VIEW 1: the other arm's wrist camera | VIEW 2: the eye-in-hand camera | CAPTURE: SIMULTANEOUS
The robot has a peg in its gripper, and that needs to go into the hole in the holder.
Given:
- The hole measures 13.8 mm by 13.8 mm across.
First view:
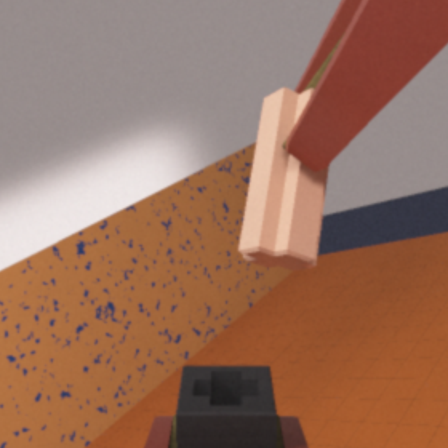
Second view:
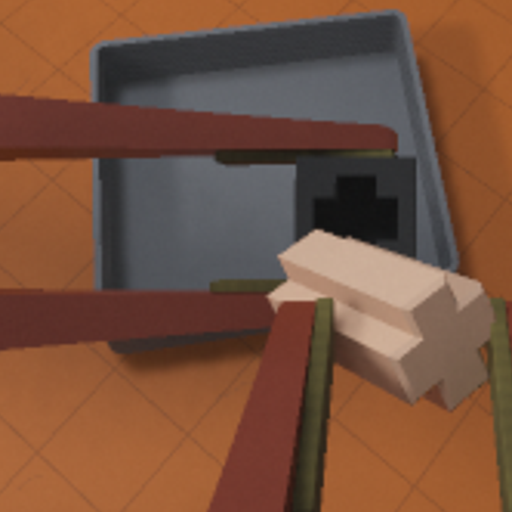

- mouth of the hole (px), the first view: (226, 387)
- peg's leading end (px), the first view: (276, 261)
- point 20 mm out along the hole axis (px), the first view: (226, 298)
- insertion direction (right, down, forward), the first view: [0.00, 0.95, 0.32]
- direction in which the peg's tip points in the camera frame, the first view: [-0.17, 0.96, -0.22]
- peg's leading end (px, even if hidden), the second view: (316, 285)
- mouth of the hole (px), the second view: (355, 218)
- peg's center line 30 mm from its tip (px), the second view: (436, 338)
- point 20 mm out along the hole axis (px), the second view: (348, 214)
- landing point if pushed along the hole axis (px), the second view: (331, 280)
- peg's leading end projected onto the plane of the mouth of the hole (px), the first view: (272, 396)
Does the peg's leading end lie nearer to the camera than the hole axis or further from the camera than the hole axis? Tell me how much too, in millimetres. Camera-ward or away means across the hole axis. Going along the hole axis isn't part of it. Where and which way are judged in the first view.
nearer, 3.3 mm
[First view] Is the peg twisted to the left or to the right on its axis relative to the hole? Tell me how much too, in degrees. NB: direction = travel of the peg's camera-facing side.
right, 31°
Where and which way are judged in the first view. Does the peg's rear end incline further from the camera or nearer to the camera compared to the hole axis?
further
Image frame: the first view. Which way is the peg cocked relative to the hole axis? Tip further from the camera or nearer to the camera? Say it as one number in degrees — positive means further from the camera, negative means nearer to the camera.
-32
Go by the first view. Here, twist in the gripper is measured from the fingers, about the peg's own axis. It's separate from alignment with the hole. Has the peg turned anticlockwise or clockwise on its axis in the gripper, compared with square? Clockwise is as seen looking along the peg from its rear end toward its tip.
anticlockwise
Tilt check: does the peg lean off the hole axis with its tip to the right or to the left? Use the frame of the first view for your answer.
left
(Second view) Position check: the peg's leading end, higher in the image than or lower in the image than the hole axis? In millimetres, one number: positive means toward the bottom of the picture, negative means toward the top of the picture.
9.5
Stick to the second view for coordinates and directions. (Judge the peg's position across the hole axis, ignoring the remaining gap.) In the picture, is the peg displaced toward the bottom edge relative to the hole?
Yes
